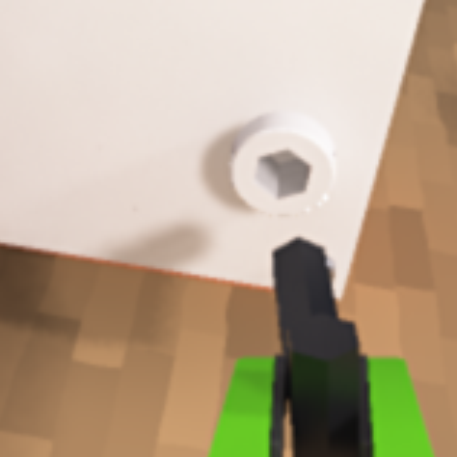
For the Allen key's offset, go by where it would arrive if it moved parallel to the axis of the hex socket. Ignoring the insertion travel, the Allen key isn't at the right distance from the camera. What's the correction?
Bring it closer to the camera.

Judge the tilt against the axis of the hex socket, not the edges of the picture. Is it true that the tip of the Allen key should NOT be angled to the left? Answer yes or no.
yes

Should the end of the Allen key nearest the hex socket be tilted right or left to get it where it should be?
right

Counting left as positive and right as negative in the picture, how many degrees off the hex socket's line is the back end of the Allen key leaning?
-5.8°

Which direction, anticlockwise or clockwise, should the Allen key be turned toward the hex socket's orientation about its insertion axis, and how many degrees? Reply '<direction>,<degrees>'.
clockwise,11.8

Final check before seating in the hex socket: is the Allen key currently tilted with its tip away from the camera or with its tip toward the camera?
It is tilted with its tip 4.8° away from the camera.

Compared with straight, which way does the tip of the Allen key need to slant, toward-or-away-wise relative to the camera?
Toward the camera

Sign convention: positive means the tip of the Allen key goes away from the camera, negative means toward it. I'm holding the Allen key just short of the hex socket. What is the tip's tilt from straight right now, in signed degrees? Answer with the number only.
4.8

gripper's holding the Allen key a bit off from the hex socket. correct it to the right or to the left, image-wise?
to the left
